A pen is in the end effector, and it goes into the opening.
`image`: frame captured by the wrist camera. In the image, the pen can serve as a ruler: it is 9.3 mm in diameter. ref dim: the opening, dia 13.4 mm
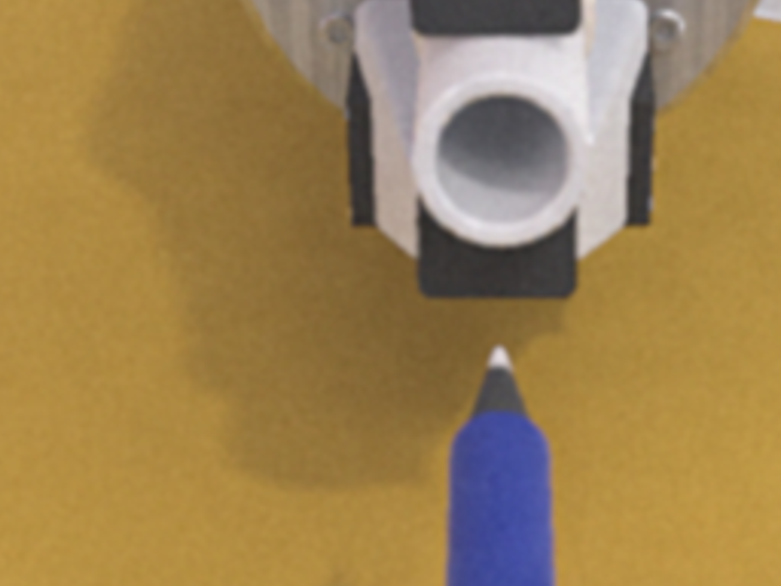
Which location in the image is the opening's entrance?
[501, 162]
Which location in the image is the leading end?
[499, 352]
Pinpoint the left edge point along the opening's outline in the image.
[433, 162]
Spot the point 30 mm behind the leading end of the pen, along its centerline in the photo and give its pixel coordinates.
[499, 508]
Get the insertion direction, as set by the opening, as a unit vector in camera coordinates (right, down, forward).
[0.02, -0.62, 0.78]
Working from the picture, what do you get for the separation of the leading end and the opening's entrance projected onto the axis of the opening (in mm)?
10.4 mm
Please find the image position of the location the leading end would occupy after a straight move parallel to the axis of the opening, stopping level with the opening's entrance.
[499, 305]
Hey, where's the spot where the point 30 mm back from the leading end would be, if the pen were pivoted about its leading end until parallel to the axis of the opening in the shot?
[497, 508]
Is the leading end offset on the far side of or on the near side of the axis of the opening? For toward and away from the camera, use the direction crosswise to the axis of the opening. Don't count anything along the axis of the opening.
Far side
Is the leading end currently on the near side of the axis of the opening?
No
